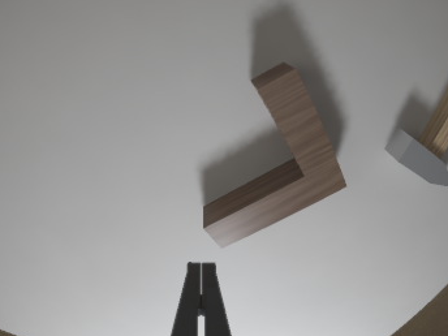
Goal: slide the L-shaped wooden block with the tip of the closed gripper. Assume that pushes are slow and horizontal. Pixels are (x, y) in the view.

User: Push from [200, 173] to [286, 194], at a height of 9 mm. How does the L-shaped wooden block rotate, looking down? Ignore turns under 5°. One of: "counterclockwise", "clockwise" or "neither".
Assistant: counterclockwise
